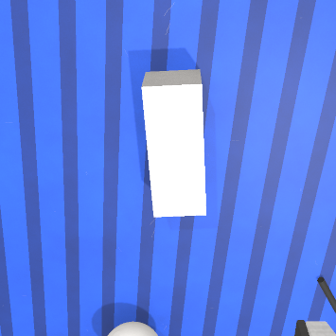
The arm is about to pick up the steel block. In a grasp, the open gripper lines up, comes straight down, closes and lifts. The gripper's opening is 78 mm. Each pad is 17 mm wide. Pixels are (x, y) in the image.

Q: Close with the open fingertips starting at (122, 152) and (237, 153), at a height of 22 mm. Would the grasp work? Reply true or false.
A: true
